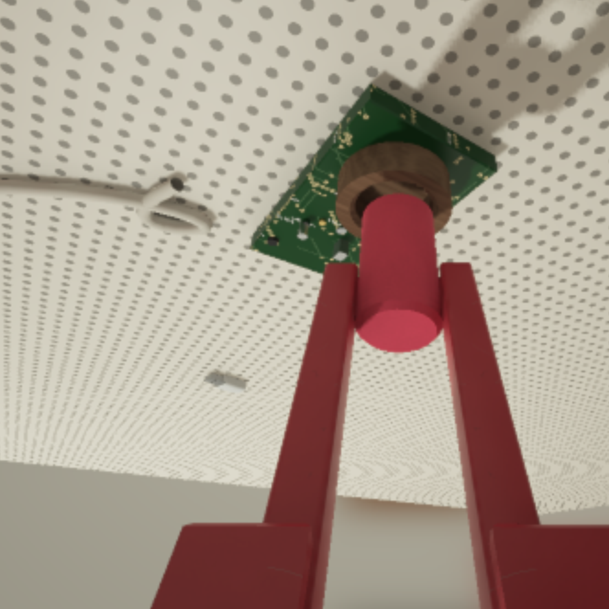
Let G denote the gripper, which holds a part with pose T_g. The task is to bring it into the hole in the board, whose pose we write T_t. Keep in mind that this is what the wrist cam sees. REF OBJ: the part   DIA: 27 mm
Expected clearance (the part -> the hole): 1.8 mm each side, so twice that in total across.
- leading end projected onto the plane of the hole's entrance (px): (397, 210)

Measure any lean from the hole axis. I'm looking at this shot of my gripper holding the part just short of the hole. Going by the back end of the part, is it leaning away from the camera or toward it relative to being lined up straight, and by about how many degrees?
Toward the camera, 9°

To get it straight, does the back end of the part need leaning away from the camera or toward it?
Away from the camera
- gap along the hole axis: 3.6 mm
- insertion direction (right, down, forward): [0.01, -0.78, 0.62]
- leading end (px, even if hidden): (397, 217)
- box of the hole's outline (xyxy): [355, 184, 433, 234]
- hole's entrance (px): (393, 211)
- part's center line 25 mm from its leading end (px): (398, 266)
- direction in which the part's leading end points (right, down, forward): [0.01, -0.68, 0.73]
